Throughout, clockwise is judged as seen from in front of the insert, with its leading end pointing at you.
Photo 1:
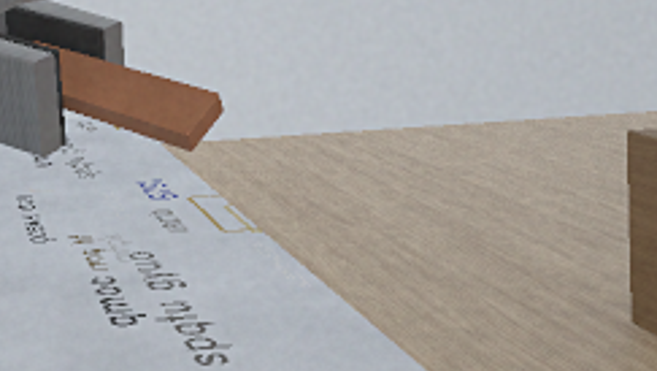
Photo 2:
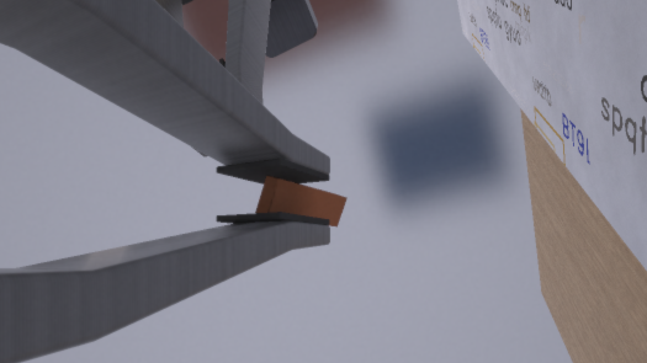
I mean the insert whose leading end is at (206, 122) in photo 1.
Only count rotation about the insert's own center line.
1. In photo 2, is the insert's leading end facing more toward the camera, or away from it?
Away
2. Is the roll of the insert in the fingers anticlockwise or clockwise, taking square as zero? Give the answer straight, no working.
Anticlockwise
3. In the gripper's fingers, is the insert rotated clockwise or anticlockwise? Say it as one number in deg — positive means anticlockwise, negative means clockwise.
+21
